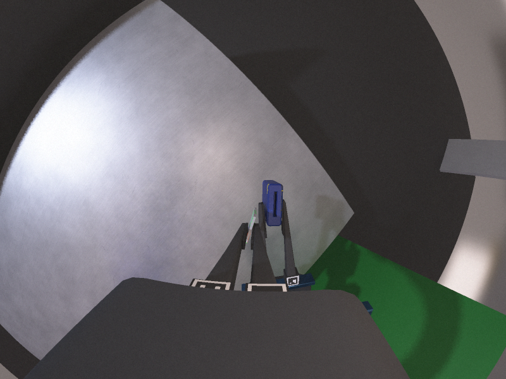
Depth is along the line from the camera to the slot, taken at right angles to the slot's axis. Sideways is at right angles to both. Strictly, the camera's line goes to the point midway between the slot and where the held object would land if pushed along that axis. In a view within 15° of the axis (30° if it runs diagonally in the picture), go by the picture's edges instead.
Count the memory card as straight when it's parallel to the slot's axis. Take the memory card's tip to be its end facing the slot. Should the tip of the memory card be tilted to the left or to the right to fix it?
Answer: The tip should be tilted to the left.

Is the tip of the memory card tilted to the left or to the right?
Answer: The tip is tilted to the right.

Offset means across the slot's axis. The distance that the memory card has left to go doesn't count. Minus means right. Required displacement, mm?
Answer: -26.7 mm

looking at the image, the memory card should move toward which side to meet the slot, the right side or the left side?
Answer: the right side

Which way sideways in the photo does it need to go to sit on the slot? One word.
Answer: right

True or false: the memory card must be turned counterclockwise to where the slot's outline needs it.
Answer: True

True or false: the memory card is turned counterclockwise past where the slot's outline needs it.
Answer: False

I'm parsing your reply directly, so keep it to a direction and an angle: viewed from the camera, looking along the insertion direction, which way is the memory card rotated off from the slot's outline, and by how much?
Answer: clockwise 17°

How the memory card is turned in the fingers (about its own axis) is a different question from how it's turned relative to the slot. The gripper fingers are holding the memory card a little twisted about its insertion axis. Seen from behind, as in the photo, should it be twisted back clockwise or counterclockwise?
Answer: Counterclockwise
